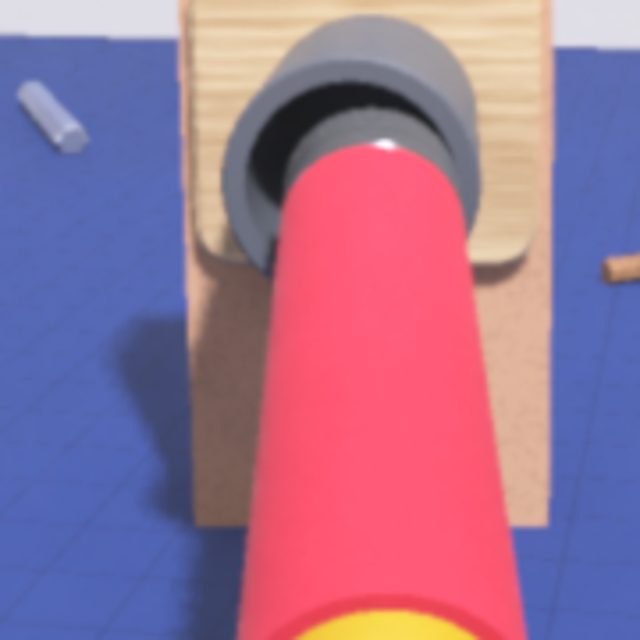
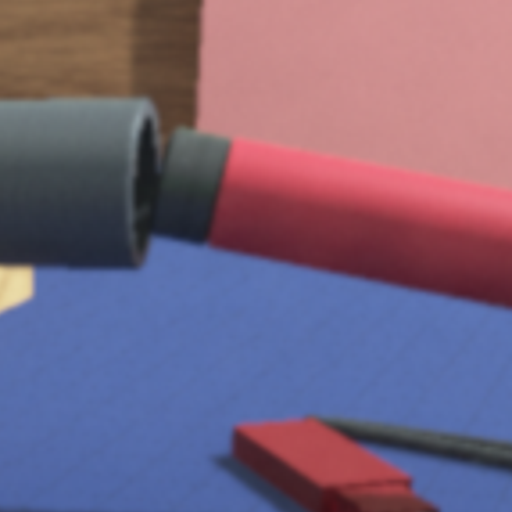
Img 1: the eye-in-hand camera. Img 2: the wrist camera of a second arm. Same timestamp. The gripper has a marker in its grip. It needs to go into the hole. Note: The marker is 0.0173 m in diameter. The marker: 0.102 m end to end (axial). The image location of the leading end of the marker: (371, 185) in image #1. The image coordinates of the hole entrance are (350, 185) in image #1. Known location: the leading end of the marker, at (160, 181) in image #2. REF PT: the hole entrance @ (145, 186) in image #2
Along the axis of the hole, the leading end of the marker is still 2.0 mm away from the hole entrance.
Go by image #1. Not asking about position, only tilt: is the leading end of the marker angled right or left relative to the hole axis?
Left
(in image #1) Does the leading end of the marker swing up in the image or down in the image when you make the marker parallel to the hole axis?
Down
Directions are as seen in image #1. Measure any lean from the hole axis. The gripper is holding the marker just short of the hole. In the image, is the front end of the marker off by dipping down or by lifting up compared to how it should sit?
up
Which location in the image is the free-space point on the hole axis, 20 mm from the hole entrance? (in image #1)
(334, 236)
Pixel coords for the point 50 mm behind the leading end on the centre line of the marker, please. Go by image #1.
(377, 477)
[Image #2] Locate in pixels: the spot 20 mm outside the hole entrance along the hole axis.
(271, 186)
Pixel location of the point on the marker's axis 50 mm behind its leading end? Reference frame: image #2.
(474, 243)
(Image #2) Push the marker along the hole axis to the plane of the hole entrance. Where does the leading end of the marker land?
(147, 181)
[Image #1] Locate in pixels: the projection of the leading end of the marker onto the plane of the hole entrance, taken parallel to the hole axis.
(372, 180)
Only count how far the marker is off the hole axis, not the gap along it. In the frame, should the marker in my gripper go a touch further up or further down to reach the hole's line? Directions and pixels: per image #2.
down
